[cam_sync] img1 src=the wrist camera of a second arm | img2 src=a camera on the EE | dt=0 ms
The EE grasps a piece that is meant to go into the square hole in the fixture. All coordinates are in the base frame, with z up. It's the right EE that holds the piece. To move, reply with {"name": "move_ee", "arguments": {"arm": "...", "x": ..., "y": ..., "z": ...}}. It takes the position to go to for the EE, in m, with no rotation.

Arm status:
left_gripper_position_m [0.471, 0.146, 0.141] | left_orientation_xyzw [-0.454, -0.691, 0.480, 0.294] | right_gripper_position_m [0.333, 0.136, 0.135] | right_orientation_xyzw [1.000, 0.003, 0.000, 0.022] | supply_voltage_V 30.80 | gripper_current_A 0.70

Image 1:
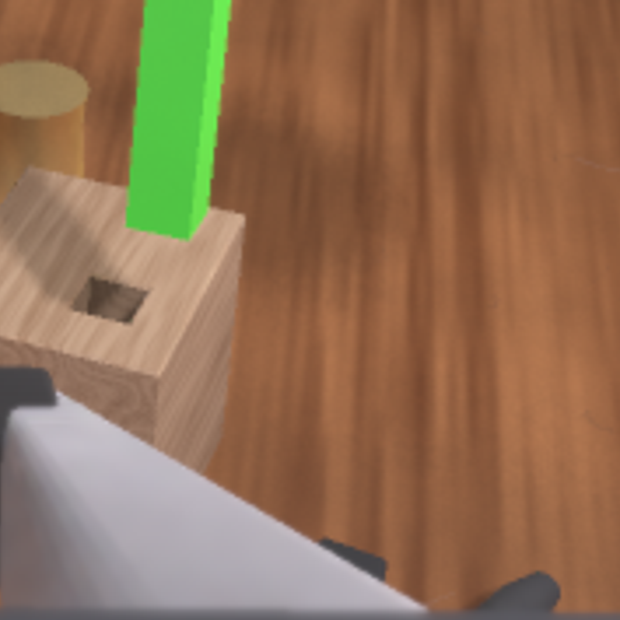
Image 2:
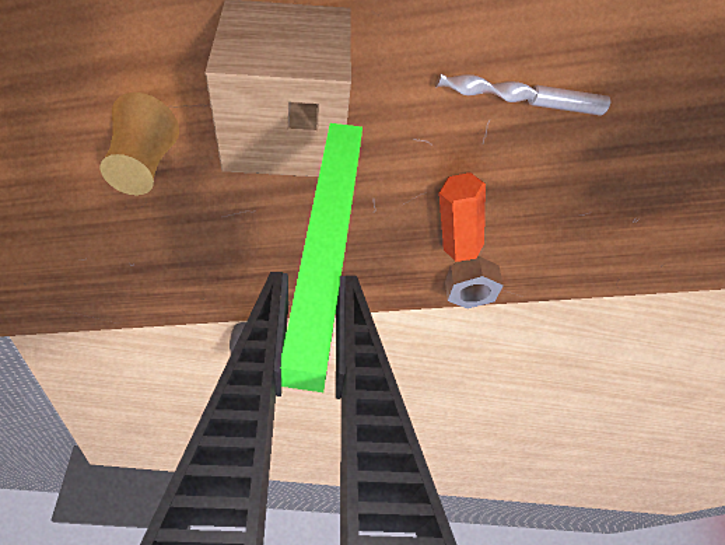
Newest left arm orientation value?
[-0.454, -0.691, 0.480, 0.294]
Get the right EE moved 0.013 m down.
{"name": "move_ee", "arguments": {"arm": "right", "x": 0.333, "y": 0.136, "z": 0.122}}
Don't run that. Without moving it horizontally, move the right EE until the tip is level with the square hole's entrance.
{"name": "move_ee", "arguments": {"arm": "right", "x": 0.333, "y": 0.136, "z": 0.107}}
